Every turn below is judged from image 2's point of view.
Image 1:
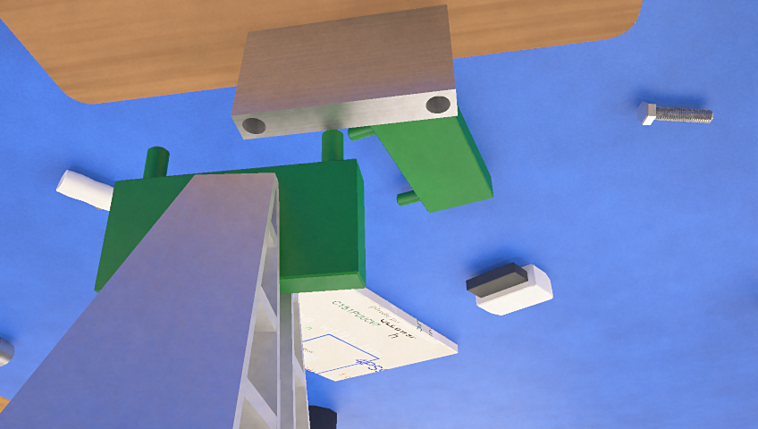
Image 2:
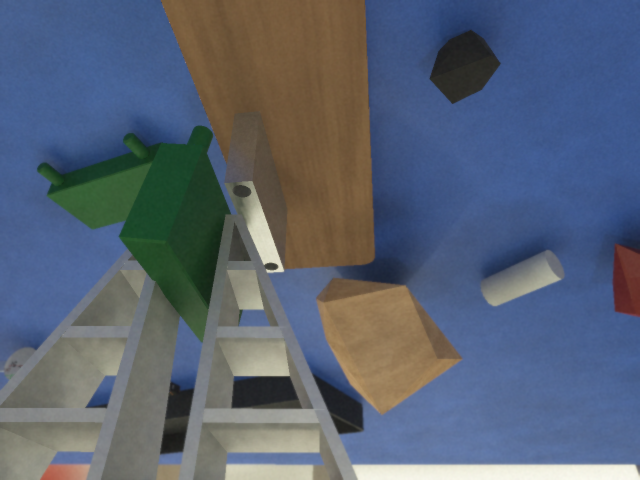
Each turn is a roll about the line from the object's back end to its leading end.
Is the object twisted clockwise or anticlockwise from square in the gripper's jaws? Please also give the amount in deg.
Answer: 4.8 degrees anticlockwise
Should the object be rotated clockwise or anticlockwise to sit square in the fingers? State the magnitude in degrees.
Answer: 4.8 degrees clockwise
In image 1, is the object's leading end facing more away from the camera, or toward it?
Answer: Away
